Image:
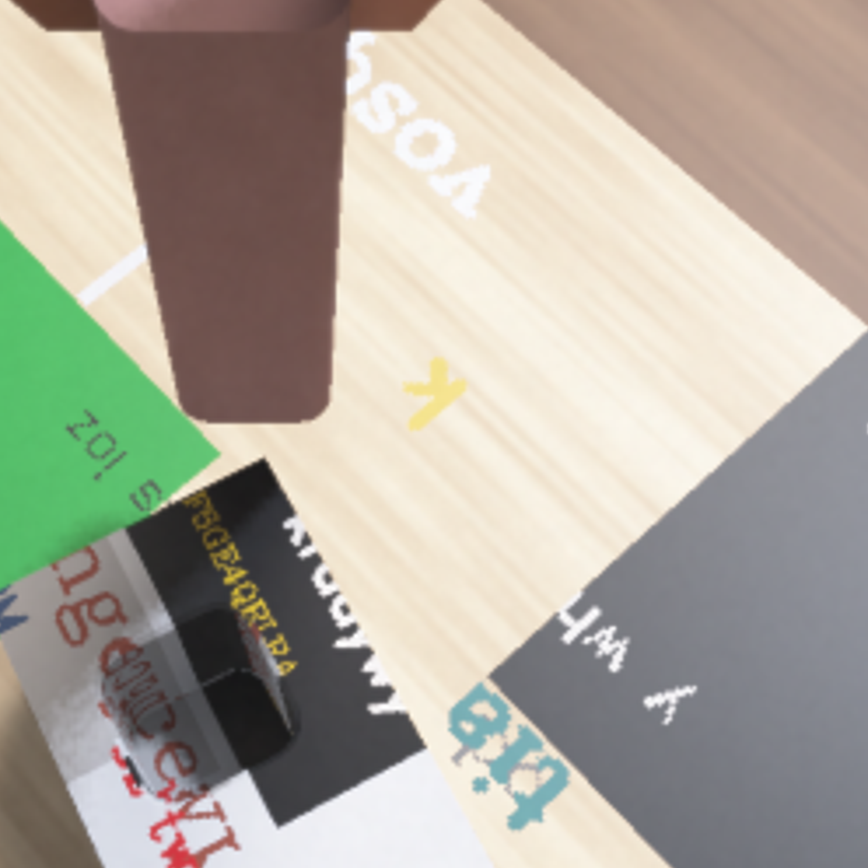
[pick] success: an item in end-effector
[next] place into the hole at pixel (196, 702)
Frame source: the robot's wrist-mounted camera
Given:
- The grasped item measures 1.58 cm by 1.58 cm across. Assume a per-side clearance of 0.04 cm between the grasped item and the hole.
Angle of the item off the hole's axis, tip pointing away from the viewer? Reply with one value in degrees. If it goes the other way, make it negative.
7
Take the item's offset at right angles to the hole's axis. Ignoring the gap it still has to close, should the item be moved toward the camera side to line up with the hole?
Yes
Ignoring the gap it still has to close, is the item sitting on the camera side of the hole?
No
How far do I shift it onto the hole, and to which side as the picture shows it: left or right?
15.5 mm to the left
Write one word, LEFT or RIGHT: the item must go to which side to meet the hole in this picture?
LEFT
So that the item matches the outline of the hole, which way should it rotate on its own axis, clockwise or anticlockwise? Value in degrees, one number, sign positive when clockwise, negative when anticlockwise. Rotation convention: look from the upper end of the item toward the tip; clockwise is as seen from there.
-28
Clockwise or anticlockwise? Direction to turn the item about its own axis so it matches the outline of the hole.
anticlockwise
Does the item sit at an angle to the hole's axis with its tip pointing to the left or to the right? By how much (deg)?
2 deg left
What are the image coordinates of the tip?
(254, 349)
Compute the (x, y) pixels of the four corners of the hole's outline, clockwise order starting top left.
(88, 670), (233, 595), (307, 736), (157, 815)
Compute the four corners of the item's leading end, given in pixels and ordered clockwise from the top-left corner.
(179, 278), (330, 278), (331, 422), (176, 422)
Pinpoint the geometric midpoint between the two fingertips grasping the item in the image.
(229, 1)
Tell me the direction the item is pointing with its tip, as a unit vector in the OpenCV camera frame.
[0.00, 0.33, 0.94]
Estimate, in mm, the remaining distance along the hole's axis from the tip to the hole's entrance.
11.3 mm
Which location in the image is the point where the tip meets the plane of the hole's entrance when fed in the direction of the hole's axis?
(263, 394)
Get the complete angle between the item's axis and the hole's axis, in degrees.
7
